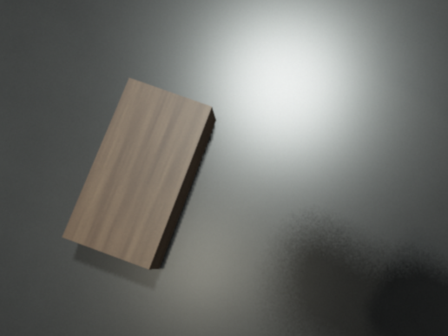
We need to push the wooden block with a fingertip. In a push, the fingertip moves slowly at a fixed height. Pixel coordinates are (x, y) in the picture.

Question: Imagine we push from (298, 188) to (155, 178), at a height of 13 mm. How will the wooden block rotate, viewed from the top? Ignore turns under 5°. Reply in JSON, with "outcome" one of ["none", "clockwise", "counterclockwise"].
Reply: {"outcome": "none"}

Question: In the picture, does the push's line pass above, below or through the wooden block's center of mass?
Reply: Through it

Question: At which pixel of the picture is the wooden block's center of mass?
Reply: (144, 174)

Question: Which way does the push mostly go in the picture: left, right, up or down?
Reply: left
